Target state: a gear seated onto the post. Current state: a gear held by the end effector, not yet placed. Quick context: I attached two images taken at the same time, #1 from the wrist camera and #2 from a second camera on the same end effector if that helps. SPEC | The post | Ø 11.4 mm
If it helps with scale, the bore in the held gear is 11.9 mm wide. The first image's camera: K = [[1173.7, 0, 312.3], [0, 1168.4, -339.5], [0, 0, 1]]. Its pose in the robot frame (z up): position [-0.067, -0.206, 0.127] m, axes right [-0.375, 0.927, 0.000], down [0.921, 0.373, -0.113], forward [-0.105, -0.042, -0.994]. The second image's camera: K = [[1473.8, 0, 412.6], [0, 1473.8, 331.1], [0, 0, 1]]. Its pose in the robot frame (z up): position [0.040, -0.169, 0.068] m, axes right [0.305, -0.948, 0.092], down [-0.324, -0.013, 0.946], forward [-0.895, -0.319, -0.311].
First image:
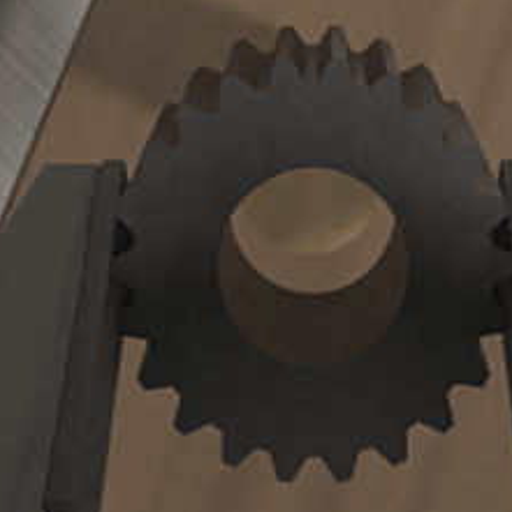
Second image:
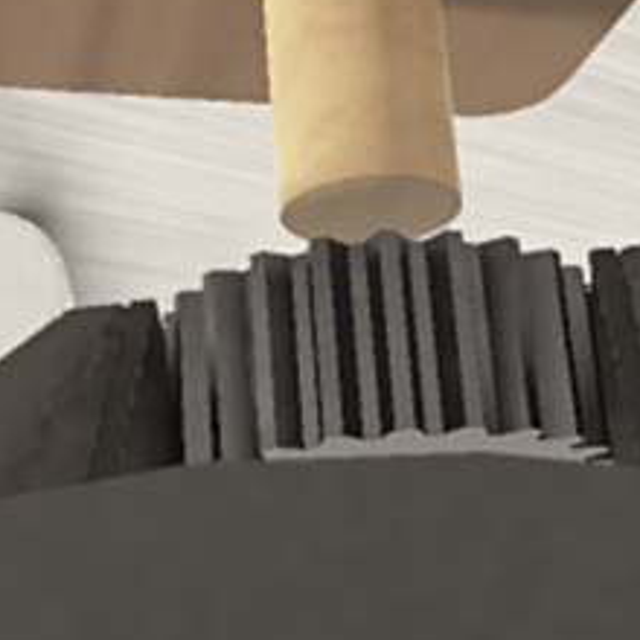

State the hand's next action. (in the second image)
It's lined up and straight, so guide it straight on.
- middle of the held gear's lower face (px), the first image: (312, 206)
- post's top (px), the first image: (310, 177)
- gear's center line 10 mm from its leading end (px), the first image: (312, 261)
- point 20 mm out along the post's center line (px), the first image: (309, 284)
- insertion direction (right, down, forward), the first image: [0.00, 0.11, 0.99]
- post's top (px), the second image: (371, 212)
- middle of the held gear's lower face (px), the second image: (377, 310)
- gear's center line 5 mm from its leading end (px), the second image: (384, 389)
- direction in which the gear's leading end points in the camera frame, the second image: [-0.09, -0.95, 0.31]
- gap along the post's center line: 6.4 mm
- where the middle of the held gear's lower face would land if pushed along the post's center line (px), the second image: (368, 213)
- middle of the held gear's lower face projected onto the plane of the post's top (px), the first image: (312, 177)
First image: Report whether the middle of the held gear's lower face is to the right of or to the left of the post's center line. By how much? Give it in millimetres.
right, 0.2 mm
